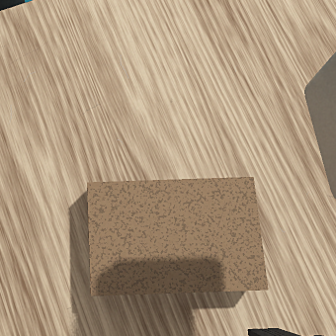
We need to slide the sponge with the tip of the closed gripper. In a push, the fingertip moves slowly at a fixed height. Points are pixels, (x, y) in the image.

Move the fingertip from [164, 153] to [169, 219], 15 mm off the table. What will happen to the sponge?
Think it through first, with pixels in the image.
In the image, it goes mostly down.
The center of mass is at [170, 235].
The push's line passes through the center of mass.
Pushing down, through the center of mass, slides it with almost no turn.
Answer: It slides along with almost no turn.
